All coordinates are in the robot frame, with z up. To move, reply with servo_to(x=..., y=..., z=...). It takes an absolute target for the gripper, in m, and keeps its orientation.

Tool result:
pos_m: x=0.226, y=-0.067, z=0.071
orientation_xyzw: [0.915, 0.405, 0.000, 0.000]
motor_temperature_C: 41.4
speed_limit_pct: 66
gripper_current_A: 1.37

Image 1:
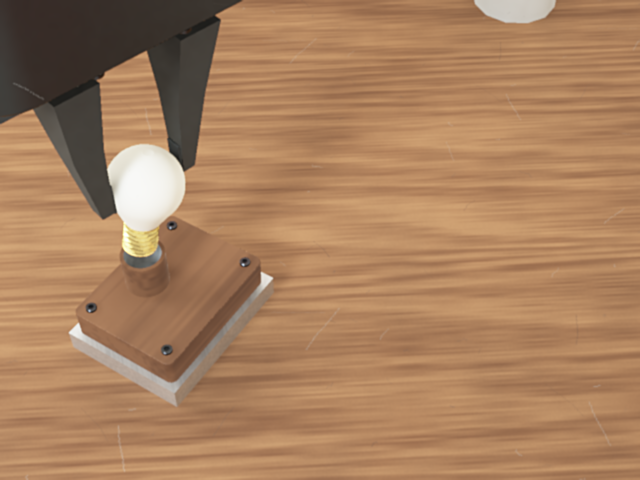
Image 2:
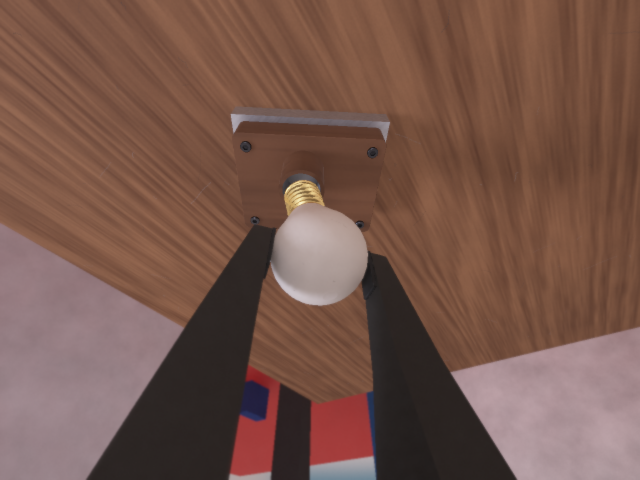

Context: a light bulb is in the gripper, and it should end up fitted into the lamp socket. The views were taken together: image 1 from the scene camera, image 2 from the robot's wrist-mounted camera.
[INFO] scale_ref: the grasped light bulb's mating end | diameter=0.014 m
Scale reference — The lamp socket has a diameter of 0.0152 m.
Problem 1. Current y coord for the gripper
-0.067
